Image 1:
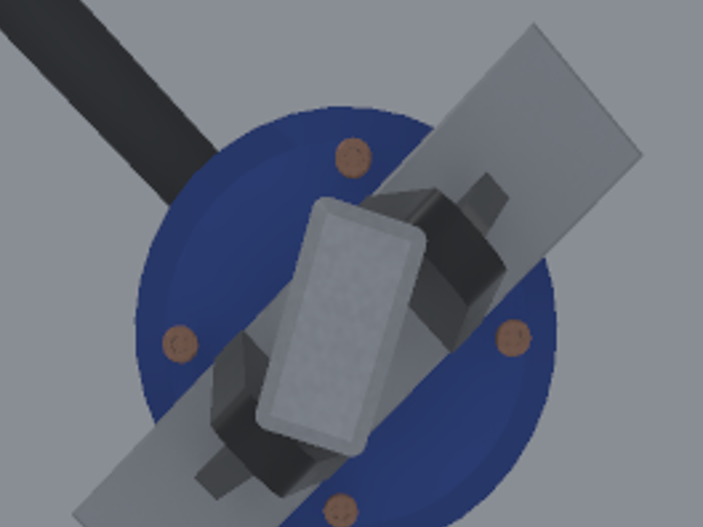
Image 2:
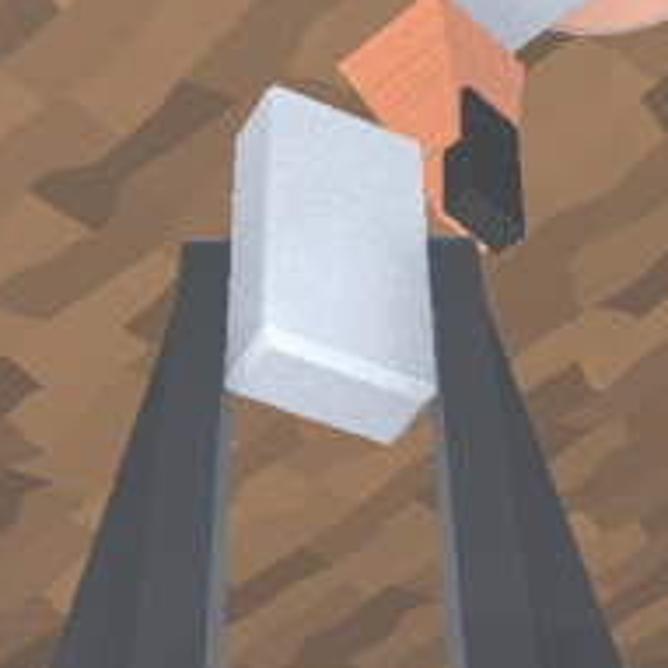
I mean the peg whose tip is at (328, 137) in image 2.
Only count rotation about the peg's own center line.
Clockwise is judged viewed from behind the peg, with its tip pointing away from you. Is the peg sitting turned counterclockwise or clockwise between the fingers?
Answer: Clockwise

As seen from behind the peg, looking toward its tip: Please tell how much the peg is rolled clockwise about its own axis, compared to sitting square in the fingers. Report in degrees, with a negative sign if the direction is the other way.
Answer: +28

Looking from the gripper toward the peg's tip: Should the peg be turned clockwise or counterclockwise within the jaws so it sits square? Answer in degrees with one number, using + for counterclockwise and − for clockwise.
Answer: +28

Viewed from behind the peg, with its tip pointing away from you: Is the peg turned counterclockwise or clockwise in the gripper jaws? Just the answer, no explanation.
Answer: Clockwise
